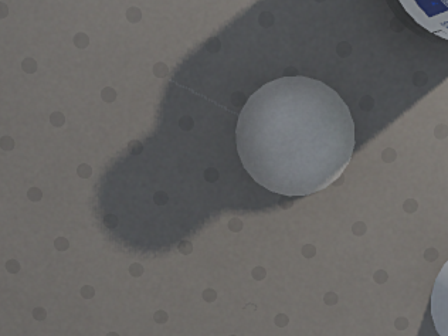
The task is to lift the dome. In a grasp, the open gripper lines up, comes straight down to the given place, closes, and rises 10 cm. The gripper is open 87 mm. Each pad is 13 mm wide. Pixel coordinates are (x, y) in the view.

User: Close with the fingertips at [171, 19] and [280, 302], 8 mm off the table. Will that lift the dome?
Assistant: No
